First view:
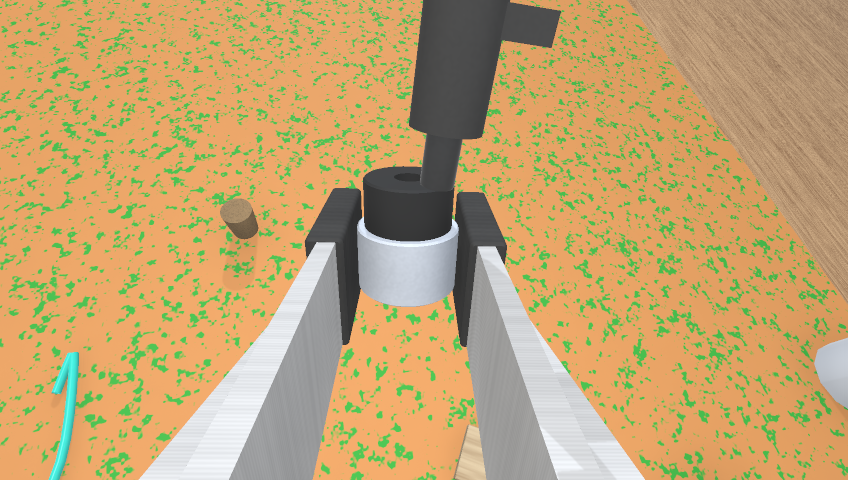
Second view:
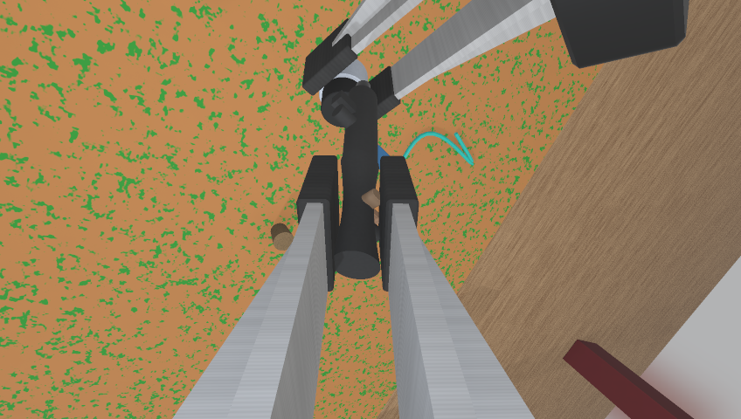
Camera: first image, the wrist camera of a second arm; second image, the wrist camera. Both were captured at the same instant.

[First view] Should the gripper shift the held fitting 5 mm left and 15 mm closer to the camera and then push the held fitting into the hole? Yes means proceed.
No. That move goes the wrong way. Swing the held fitting's back end 6° left and 3° farther from the camera, pivoting on its tip. Move the held fitting 5 mm left and 15 mm farther from the camera. Then guide it straight in.
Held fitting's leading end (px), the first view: (436, 185)
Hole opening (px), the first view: (409, 177)
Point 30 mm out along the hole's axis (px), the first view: (412, 1)
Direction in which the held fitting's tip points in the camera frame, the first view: [-0.14, 0.86, 0.49]
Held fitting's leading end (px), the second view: (363, 86)
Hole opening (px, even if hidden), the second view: (342, 110)
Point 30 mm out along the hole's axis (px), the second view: (340, 163)
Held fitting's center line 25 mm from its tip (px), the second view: (361, 124)
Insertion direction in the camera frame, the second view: [-0.02, -0.82, 0.57]
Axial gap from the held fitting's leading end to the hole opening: 3 mm
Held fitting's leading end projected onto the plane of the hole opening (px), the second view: (363, 81)
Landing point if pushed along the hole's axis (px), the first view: (435, 203)
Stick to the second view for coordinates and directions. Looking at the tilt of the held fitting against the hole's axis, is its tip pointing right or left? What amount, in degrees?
1° right
